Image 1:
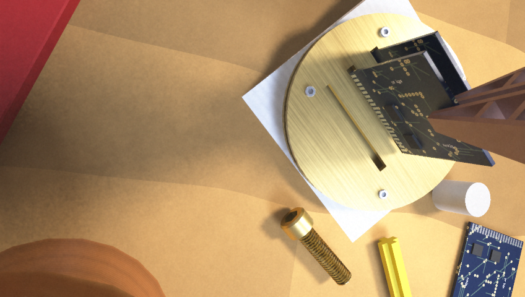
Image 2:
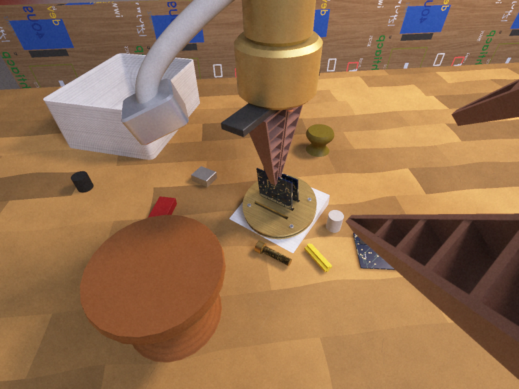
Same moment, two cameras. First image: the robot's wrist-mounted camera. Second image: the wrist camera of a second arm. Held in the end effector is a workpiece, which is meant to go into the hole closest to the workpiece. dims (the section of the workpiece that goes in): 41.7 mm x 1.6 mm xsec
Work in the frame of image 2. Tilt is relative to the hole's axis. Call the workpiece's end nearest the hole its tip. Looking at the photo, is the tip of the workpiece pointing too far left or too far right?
It's pointing too far left.
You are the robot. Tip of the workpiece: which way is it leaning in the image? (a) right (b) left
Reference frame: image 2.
b
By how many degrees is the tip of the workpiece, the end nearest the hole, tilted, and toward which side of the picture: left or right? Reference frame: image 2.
2° to the left
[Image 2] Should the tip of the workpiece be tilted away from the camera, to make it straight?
Yes
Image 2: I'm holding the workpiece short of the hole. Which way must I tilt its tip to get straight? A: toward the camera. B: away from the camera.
B
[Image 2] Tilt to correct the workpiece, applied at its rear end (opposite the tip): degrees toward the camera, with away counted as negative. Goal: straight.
3°
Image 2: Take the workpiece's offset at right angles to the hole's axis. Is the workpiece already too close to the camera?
Yes
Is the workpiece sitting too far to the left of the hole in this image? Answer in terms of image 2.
Yes
